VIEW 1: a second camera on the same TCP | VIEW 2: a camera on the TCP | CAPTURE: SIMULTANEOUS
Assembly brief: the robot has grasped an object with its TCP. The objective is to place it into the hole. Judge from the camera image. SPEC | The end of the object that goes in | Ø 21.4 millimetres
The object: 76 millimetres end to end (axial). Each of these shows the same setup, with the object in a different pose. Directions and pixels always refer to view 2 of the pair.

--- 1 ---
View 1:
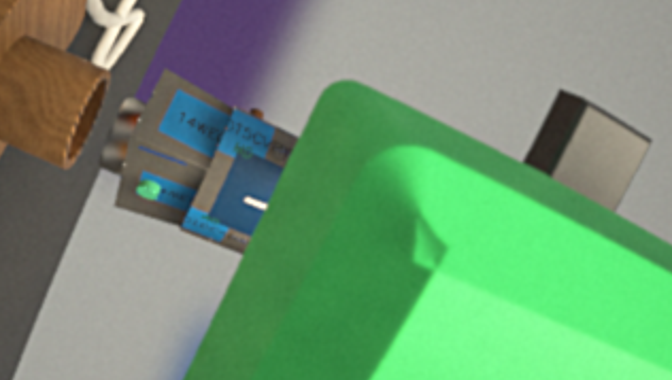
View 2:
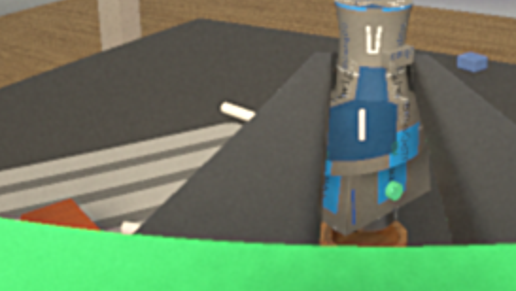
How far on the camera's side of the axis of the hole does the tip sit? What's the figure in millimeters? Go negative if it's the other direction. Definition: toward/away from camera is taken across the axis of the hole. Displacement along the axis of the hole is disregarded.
0.0
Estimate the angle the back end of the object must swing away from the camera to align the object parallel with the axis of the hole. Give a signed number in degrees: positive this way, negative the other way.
0
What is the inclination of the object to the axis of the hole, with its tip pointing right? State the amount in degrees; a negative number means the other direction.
0
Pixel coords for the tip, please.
(366, 215)
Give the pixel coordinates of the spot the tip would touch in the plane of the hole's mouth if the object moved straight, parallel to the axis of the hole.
(365, 234)

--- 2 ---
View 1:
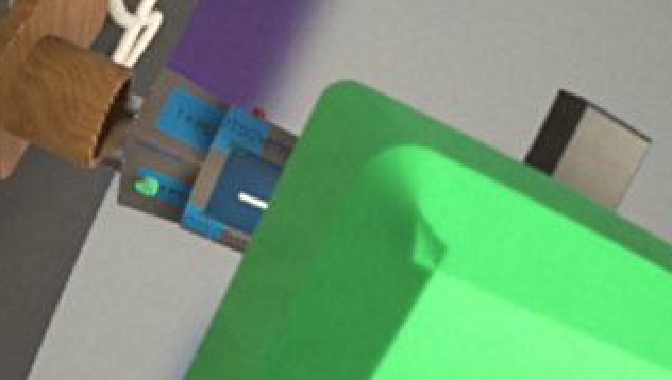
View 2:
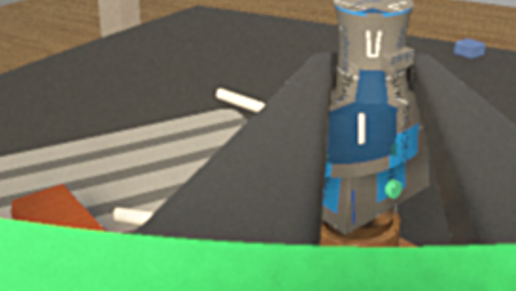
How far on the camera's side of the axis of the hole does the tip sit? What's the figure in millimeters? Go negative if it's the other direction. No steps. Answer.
-3.3
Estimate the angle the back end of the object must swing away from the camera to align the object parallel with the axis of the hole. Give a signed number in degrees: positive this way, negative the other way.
3
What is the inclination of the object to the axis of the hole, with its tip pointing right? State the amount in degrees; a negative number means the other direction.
0
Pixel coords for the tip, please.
(366, 210)
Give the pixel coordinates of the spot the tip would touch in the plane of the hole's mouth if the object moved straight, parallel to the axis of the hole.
(366, 214)
